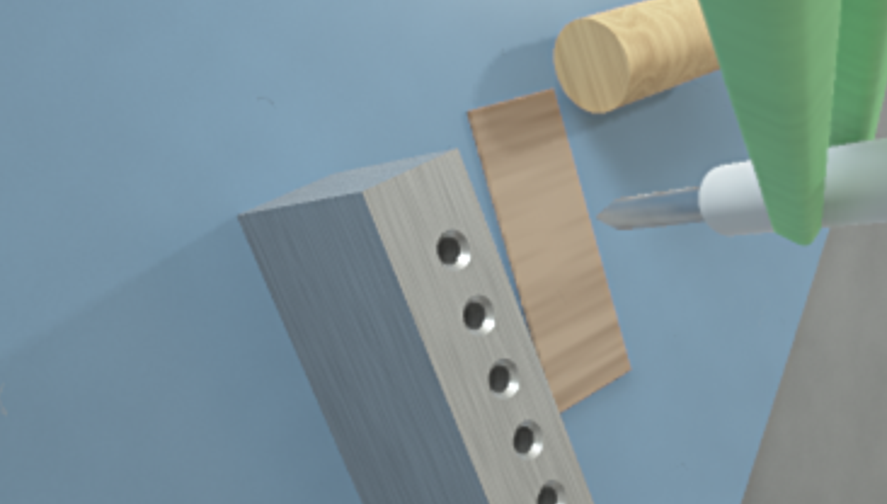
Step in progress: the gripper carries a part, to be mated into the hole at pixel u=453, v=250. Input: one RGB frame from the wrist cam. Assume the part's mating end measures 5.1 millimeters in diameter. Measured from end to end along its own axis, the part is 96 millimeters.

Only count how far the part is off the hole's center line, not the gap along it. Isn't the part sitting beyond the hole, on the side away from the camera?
No
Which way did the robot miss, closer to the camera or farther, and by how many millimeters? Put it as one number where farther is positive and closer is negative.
-7 mm
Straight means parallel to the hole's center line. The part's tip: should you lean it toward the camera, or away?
toward
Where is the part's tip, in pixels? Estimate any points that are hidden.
(597, 217)
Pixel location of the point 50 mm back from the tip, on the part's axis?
(783, 193)
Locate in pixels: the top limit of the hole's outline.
(451, 235)
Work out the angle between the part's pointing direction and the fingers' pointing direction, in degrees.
45°
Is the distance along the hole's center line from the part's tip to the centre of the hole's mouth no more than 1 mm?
no
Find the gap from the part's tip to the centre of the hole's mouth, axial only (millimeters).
44 mm
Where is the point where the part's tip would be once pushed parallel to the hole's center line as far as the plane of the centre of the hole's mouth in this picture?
(419, 243)
